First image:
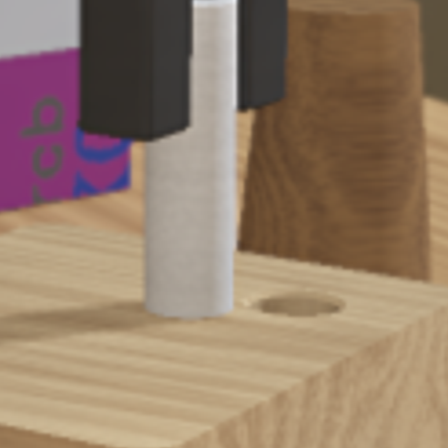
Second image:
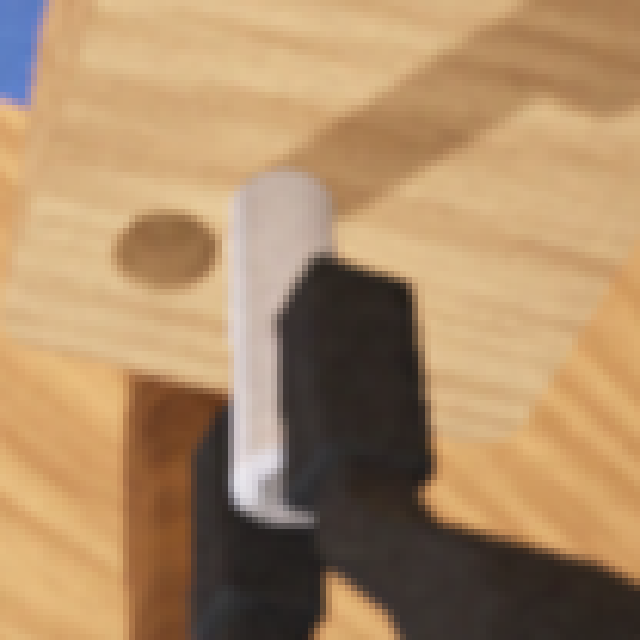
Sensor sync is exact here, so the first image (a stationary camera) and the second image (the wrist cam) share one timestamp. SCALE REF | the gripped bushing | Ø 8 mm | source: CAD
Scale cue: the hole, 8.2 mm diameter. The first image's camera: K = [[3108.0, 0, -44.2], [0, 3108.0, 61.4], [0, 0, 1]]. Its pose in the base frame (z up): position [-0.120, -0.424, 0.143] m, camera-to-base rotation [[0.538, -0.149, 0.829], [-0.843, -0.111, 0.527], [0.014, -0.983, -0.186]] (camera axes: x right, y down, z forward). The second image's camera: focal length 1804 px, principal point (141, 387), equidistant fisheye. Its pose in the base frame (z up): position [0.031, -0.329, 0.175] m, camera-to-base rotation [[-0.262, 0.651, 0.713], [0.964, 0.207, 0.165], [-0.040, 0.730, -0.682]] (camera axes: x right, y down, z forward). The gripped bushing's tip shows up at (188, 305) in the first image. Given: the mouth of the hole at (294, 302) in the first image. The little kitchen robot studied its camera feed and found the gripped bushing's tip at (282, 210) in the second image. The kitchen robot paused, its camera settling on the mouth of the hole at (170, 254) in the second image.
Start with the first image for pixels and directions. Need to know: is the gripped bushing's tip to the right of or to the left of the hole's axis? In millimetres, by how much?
Left, 9.4 mm
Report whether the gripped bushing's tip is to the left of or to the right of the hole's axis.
Left
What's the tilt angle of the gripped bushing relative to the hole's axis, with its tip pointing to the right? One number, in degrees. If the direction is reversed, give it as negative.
1
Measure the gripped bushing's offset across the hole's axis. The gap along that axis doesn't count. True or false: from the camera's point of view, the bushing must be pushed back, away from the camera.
True
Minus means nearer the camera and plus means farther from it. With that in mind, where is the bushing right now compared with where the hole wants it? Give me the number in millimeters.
-3.3 mm
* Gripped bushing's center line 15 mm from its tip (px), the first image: (189, 141)
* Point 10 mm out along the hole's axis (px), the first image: (298, 194)
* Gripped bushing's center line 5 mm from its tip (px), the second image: (284, 253)
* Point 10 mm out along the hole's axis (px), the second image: (166, 345)
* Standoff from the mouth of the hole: 0.2 mm
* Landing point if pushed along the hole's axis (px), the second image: (282, 208)
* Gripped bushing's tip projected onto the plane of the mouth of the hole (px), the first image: (188, 308)
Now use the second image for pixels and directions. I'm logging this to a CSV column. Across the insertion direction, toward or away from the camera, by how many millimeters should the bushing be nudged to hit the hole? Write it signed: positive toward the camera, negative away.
-5.0
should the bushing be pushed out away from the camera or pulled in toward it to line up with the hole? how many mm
pushed out away from the camera, 5.0 mm
